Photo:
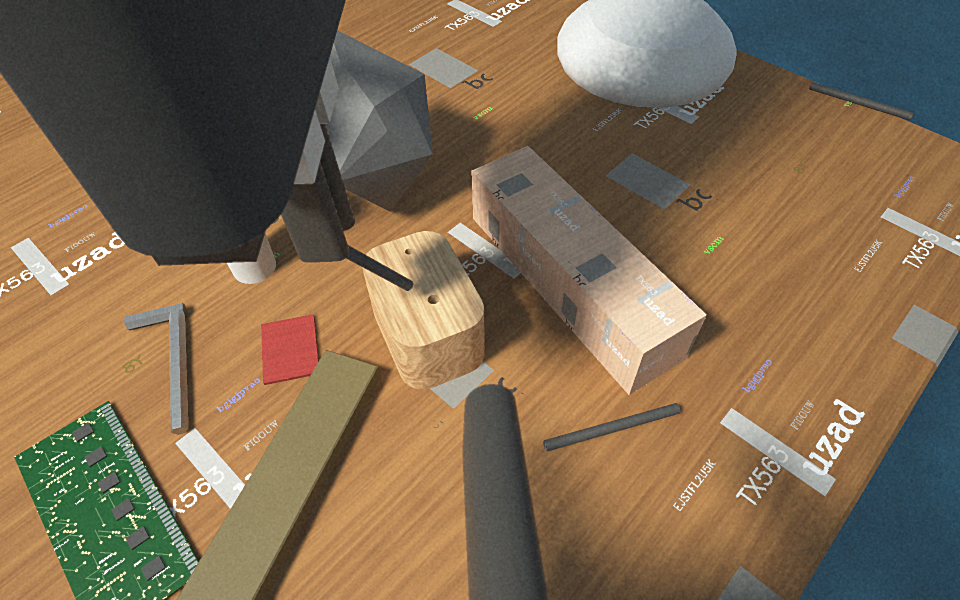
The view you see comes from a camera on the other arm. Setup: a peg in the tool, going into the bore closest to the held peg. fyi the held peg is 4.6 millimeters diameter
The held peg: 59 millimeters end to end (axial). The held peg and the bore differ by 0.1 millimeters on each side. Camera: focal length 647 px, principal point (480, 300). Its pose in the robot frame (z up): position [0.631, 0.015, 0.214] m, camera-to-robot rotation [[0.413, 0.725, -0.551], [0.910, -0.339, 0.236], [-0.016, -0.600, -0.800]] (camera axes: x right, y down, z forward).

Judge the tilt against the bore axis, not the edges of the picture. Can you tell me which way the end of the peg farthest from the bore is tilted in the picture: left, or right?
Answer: Left
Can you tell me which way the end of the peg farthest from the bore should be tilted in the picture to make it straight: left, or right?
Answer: Right
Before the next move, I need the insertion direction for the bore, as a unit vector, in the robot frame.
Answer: [0.00, 0.00, -1.00]
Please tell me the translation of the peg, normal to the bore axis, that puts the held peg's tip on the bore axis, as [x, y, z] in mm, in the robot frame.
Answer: [2.6, 8.4, 0.0]
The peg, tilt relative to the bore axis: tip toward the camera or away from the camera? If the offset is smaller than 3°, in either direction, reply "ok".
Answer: Away
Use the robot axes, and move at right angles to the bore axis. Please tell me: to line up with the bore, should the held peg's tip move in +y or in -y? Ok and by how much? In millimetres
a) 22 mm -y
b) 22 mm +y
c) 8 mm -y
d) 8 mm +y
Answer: d
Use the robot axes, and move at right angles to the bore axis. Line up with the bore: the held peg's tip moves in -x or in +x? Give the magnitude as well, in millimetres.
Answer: +x, 3 mm
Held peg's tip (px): (409, 285)
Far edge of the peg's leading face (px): (408, 281)
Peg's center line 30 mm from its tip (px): (356, 256)
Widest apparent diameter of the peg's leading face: 12 px
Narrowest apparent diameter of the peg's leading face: 8 px
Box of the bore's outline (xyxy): [427, 294, 439, 304]
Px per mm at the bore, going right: 2.4
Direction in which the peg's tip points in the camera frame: [0.55, 0.33, 0.76]
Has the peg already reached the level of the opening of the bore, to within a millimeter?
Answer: No
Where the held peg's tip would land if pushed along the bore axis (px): (412, 301)
